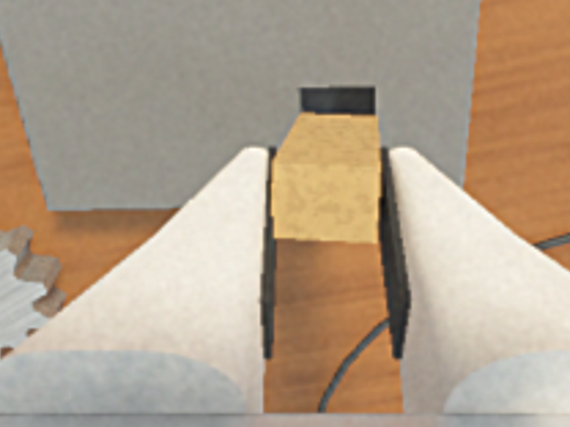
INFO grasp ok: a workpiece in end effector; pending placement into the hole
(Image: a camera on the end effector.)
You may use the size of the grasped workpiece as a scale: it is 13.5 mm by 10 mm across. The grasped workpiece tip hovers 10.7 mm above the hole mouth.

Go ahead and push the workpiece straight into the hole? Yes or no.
No. Tilt the workpiece's back end 3 deg right and 14 deg away from the camera, pivoting on its tip. Turn it 3 deg counterclockwise, as seen from its back end. Move the workpiece 0.9 mm towards the camera. Then slide it straight in.

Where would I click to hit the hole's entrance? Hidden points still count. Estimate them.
[336, 113]

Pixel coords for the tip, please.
[337, 143]

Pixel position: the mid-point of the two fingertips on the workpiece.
[327, 176]

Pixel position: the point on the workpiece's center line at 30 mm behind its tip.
[327, 191]

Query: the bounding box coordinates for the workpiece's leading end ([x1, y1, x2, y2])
[298, 113, 378, 172]

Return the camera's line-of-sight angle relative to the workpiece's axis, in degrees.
13 deg

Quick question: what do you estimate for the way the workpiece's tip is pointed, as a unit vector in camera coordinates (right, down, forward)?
[0.10, -0.30, 0.95]

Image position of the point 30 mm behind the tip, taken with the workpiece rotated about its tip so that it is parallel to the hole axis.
[338, 241]

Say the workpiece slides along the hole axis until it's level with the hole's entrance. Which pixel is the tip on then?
[337, 117]

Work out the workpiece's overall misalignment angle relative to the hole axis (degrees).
15 deg
